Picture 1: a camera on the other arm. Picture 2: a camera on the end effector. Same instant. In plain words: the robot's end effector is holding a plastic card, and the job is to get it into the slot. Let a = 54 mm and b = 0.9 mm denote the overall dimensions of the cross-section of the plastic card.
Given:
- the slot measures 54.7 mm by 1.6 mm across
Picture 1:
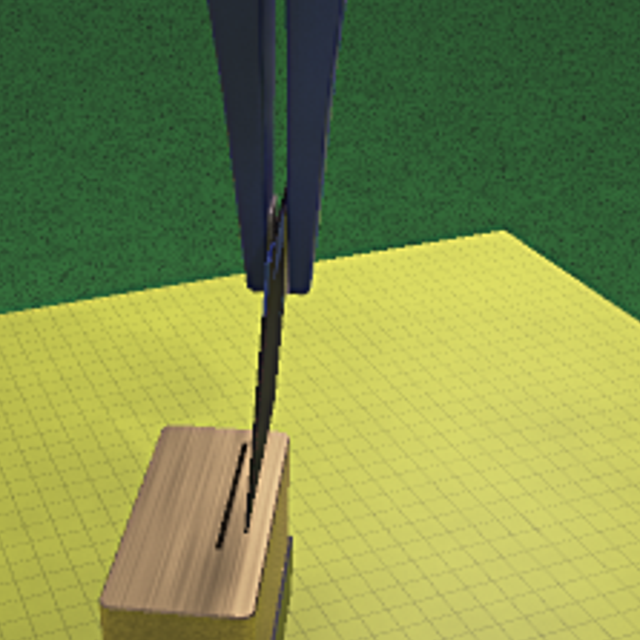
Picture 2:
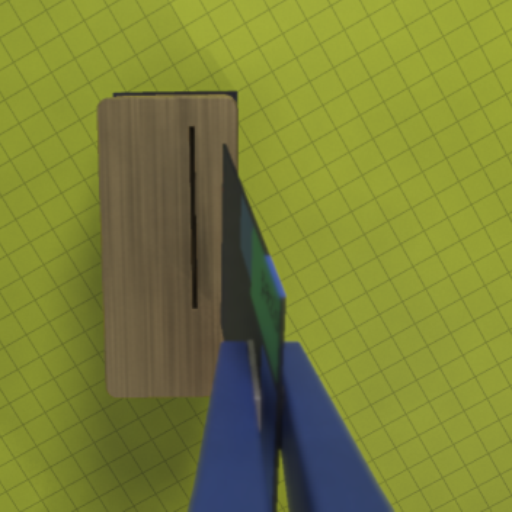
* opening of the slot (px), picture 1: (232, 492)
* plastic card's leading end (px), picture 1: (260, 463)
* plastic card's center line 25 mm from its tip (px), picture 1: (266, 396)
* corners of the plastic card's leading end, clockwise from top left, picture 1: (271, 404), (274, 404), (248, 530), (245, 529)
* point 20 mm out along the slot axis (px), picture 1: (231, 433)
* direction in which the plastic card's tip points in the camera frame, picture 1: [-0.06, 0.68, 0.73]
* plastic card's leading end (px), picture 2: (223, 237)
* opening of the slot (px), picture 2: (193, 219)
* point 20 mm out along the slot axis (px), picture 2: (191, 233)
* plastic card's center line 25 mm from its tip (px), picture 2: (233, 277)
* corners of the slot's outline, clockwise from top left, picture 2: (189, 129), (194, 129), (197, 306), (192, 306)
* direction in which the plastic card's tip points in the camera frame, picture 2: [-0.09, -0.29, 0.95]
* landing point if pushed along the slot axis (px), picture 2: (222, 228)
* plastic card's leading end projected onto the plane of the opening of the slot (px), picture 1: (260, 500)

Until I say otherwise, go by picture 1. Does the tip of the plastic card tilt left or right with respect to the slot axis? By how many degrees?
3 deg left

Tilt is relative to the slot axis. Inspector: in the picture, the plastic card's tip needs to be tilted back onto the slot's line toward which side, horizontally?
Right

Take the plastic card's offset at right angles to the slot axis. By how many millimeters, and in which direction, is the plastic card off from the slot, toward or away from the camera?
4.0 mm toward the camera

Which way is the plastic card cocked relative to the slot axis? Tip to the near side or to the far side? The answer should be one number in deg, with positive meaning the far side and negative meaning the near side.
11

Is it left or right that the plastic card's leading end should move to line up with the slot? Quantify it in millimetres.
8.1 mm left

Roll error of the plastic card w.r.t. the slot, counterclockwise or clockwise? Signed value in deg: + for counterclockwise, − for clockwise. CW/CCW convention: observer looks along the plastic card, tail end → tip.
-1
